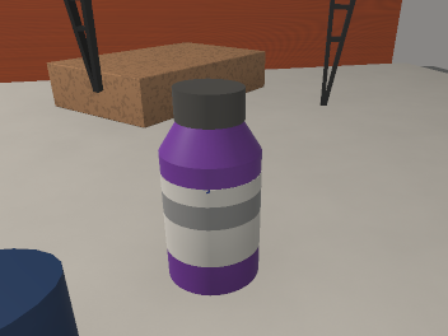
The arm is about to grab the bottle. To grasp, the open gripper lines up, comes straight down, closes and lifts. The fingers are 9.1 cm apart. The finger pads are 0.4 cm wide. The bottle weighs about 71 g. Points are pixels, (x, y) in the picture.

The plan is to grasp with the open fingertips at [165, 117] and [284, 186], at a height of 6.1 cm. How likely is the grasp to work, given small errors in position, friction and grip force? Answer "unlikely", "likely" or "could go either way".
likely
